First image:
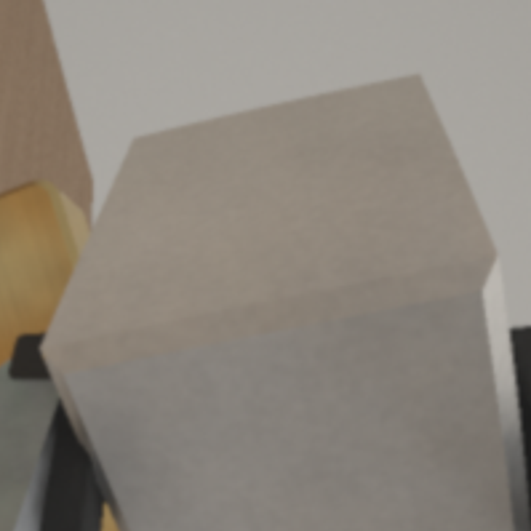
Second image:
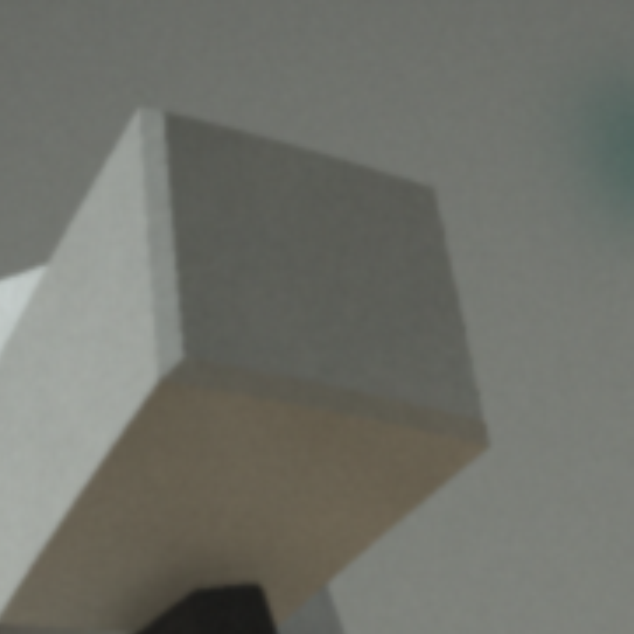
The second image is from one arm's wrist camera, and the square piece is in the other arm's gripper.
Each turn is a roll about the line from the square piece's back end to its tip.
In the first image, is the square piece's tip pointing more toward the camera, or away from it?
Away
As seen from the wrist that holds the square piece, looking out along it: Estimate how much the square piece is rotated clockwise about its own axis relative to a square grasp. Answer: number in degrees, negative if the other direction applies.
-14
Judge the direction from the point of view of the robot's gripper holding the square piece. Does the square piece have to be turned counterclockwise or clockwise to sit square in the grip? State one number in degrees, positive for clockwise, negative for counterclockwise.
14
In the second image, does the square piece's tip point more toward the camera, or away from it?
Toward
